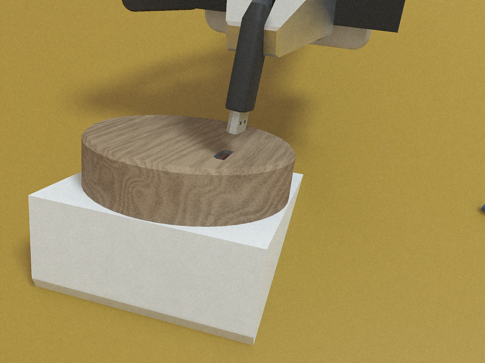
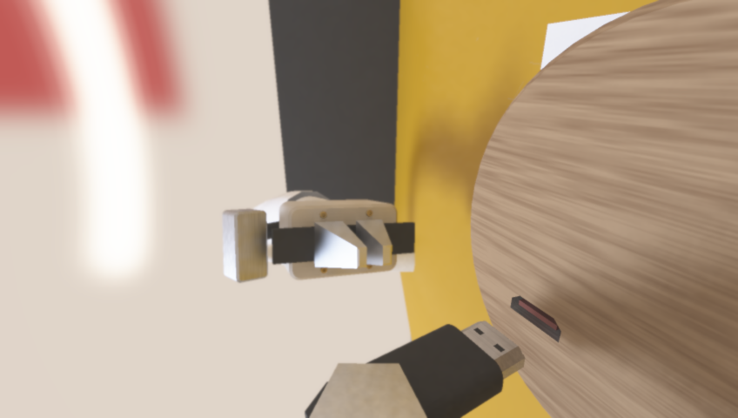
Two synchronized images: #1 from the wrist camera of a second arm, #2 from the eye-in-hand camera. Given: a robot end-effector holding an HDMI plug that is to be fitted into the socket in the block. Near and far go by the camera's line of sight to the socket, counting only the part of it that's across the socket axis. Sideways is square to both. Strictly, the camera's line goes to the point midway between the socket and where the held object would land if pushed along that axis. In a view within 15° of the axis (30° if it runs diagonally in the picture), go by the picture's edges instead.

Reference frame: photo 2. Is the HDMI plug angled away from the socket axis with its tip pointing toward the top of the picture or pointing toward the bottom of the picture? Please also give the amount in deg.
Up, 5.7°
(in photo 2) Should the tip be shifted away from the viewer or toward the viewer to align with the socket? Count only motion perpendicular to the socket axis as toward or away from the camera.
Toward
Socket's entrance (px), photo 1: (223,154)
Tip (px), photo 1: (235,131)
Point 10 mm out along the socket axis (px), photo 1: (225,130)
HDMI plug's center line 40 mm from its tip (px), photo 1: (256,26)
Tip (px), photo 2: (500,339)
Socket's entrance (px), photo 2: (534,315)
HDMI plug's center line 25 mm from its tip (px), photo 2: (416,386)
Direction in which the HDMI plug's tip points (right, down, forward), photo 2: [0.88, -0.24, 0.42]
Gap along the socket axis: 10 mm
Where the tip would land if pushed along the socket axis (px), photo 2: (531,327)
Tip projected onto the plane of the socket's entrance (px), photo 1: (232,156)
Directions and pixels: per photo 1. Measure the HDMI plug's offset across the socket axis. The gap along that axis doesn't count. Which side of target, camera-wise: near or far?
Near.
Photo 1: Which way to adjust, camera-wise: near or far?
Far.
